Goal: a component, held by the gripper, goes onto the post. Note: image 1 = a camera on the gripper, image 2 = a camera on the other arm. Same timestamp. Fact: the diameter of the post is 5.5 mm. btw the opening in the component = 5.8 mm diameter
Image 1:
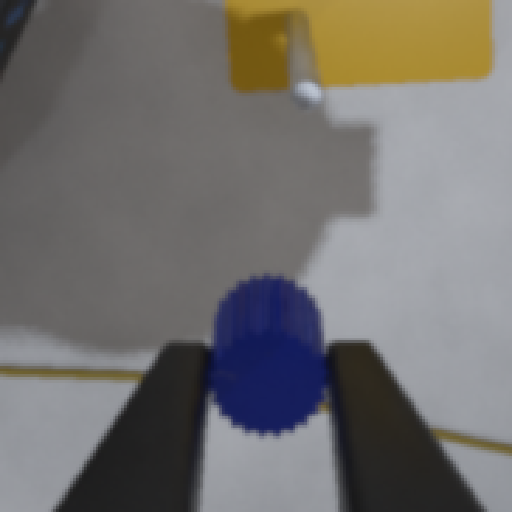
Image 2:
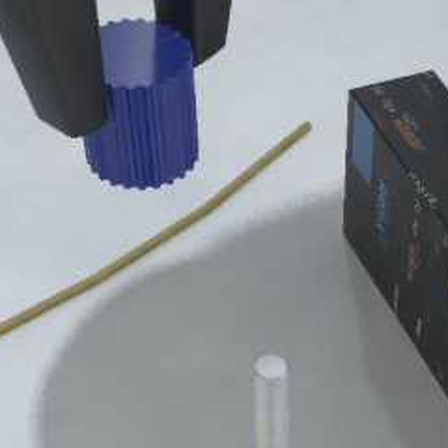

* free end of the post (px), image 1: [307, 96]
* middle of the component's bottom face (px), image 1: [268, 323]
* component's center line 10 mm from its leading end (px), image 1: [268, 355]
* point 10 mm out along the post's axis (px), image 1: [309, 113]
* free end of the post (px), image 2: [271, 366]
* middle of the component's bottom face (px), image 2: [142, 154]
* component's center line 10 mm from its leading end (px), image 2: [137, 99]
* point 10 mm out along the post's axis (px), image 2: [270, 319]
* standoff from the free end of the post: 19 mm
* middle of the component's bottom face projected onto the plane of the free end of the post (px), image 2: [153, 249]
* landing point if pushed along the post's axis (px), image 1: [268, 270]

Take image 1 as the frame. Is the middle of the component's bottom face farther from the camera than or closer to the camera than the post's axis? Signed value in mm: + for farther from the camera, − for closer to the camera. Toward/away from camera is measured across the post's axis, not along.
32
